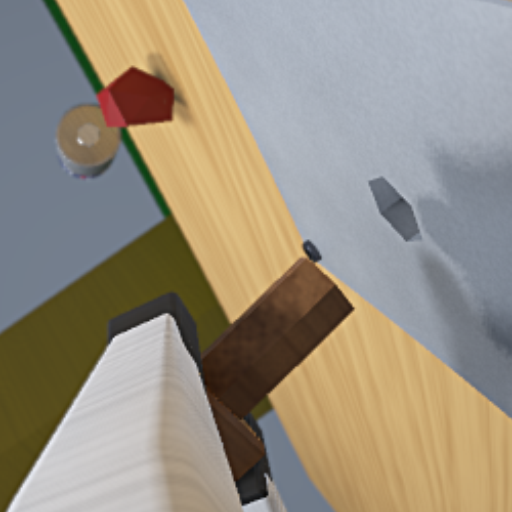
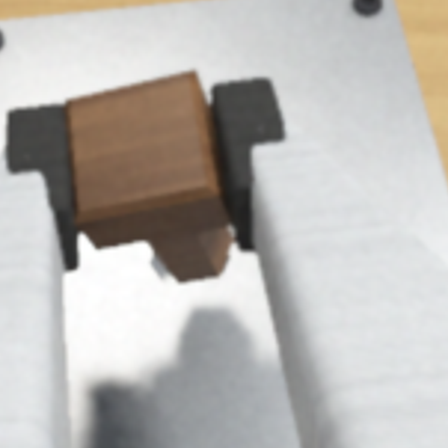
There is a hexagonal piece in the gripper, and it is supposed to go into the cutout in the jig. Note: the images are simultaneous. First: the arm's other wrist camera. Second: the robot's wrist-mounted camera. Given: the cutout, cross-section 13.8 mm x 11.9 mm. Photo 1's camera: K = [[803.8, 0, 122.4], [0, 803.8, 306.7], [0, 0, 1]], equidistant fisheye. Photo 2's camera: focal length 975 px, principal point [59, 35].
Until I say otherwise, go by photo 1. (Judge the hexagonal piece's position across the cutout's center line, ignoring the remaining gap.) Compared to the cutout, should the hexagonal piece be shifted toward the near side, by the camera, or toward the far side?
Toward the far side, 4.3 mm.
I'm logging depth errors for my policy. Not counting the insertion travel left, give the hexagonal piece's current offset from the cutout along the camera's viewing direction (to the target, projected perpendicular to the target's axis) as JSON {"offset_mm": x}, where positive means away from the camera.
{"offset_mm": -4.3}
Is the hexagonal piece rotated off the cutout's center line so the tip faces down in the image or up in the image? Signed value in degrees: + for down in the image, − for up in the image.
-9
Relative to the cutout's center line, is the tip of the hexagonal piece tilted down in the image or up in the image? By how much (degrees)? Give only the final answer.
Up, 9°
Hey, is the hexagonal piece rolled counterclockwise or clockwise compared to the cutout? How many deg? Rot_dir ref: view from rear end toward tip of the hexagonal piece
Counterclockwise, 2°
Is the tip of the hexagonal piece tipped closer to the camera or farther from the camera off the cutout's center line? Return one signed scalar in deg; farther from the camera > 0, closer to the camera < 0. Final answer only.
-6
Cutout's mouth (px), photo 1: [395, 210]
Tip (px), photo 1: [327, 282]
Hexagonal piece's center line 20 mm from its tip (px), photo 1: [232, 375]
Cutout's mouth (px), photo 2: [189, 260]
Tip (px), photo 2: [193, 247]
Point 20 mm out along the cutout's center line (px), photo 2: [186, 207]
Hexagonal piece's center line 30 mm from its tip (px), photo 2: [144, 157]
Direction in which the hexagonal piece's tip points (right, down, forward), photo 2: [0.31, 0.53, 0.79]
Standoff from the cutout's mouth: 17.4 mm
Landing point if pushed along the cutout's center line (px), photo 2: [195, 290]
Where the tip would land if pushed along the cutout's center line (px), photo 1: [413, 219]
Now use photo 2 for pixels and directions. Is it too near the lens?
Yes
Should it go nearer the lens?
No
